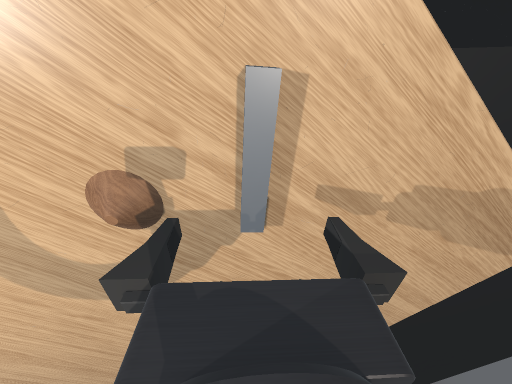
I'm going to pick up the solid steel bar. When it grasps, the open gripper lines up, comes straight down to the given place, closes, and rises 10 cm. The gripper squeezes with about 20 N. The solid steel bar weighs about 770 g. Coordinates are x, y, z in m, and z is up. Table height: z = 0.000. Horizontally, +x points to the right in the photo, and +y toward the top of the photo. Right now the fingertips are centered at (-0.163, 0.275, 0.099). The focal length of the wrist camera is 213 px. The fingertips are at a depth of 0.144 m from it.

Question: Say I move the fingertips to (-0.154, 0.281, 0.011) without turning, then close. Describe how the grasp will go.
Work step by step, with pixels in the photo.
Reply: Open fingertips: (210, 162) and (307, 162)
Their height above the table: 0.011 m
Way in: clear.
The fingers overlap it by 0.010 m from their tips.
Width at the pads: 0.027 m
Once gripped, the pads press on it head-on.
Weight: about 770 g
Center of mass: (256, 163), 0.001 m horizontally from the middle of where it's gripped
The pads can hold that.
Answer: It's held firmly, and lifts cleanly.

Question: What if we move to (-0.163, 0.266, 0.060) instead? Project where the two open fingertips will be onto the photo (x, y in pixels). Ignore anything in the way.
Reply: (193, 203) and (308, 203)

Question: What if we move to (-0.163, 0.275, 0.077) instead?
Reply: (187, 206) and (316, 206)

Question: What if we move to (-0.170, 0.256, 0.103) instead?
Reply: (174, 251) and (313, 249)

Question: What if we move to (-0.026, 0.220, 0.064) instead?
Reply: (344, 240) and (440, 239)
